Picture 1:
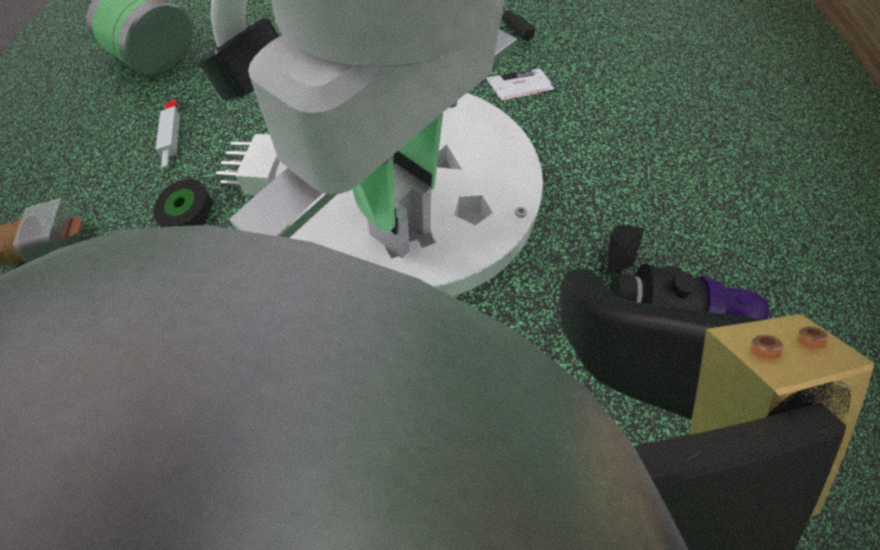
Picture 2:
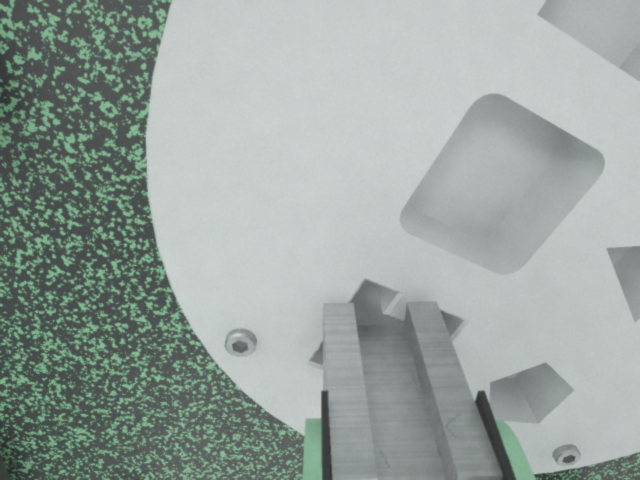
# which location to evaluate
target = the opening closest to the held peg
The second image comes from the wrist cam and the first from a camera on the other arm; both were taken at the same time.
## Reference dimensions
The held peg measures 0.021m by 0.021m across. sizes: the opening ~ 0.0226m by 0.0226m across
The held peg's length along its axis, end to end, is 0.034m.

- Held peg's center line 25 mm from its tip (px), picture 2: (398,463)
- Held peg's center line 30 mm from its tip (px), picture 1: (396,194)
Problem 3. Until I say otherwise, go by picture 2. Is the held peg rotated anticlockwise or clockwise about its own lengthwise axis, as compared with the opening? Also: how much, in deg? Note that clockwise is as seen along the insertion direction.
Anticlockwise, 27 degrees
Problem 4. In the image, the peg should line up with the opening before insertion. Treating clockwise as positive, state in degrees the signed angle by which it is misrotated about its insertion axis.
-27°
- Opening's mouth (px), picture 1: (405,231)
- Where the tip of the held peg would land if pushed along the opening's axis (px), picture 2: (375,339)
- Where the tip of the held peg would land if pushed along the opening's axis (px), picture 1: (400,233)
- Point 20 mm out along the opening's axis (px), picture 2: (406,428)
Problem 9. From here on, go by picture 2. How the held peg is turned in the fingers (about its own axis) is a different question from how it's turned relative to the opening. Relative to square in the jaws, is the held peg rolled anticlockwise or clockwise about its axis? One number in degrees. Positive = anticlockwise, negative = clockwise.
0
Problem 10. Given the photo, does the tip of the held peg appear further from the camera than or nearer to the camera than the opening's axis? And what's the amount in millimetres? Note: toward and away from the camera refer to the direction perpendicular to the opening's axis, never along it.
Nearer, 2 mm
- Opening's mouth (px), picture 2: (386,343)
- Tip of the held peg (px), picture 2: (376,344)
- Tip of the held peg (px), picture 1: (400,232)
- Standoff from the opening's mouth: 1 mm
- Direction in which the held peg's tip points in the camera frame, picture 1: [-0.02, 0.46, 0.89]
